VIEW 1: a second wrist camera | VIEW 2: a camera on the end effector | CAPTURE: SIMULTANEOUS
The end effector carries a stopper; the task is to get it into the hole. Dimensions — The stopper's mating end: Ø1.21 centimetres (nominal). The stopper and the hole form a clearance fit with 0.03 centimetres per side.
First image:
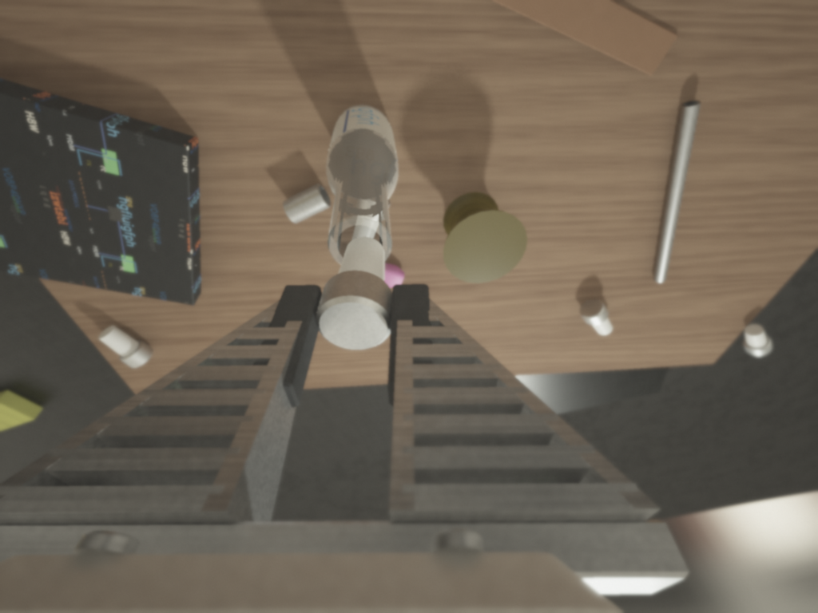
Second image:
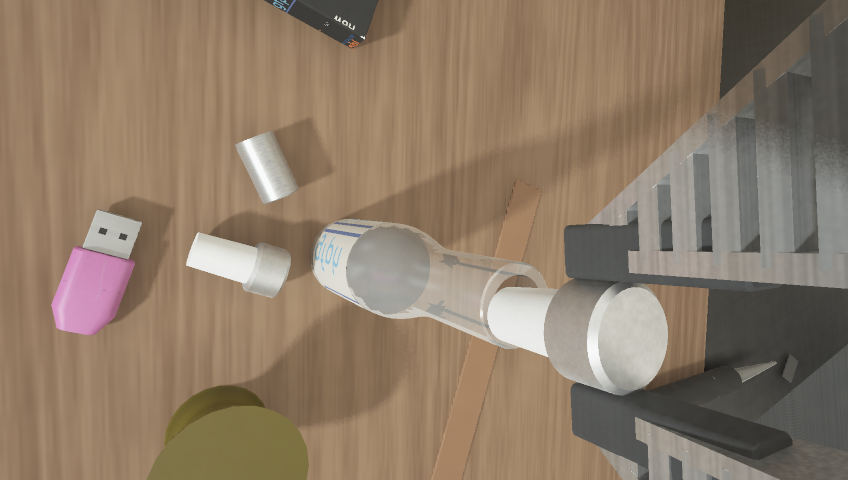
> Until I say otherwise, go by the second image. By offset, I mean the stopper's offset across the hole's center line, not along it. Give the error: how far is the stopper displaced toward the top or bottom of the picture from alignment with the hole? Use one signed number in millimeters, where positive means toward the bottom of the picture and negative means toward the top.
+2 mm
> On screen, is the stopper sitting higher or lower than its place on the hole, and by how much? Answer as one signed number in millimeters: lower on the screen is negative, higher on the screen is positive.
-2 mm
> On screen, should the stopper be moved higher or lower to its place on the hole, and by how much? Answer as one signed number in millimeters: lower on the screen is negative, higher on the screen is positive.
+2 mm
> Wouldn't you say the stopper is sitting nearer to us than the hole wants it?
Yes
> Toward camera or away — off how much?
2 mm toward the camera.
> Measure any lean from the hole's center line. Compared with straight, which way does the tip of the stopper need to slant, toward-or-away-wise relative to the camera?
Toward the camera
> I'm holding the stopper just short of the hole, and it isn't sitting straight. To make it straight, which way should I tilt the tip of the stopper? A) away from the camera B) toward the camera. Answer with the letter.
B
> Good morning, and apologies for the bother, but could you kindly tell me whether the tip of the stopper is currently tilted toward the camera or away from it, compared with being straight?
Away
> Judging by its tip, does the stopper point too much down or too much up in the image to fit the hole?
down
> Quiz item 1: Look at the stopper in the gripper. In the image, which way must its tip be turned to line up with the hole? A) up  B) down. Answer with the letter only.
A
